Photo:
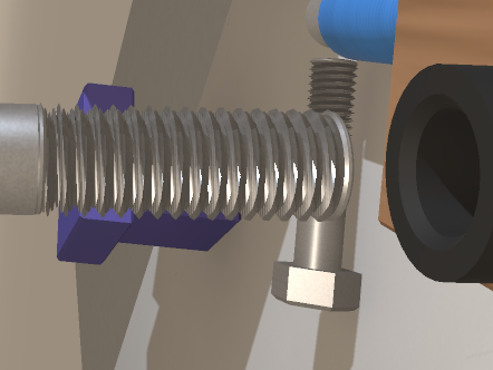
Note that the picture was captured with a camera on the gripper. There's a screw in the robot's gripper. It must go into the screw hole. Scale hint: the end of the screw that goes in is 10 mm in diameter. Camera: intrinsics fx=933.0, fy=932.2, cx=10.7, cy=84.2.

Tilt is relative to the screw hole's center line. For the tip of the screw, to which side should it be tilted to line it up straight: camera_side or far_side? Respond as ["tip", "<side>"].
["tip", "far_side"]
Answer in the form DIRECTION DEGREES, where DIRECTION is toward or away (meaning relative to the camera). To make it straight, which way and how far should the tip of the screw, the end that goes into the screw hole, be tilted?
away 2
